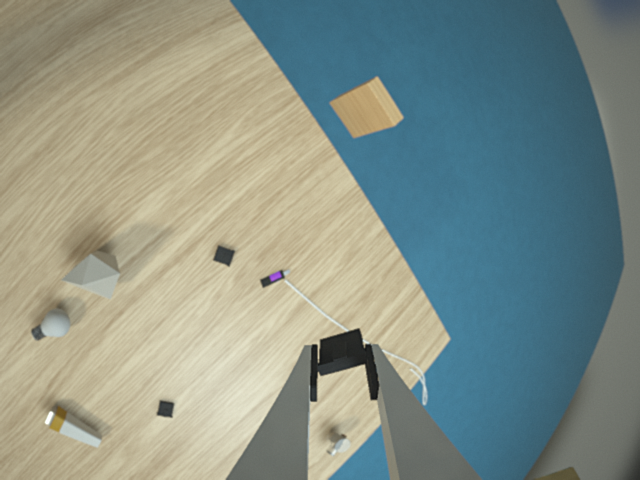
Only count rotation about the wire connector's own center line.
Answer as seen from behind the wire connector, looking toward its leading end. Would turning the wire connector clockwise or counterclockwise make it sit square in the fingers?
Clockwise
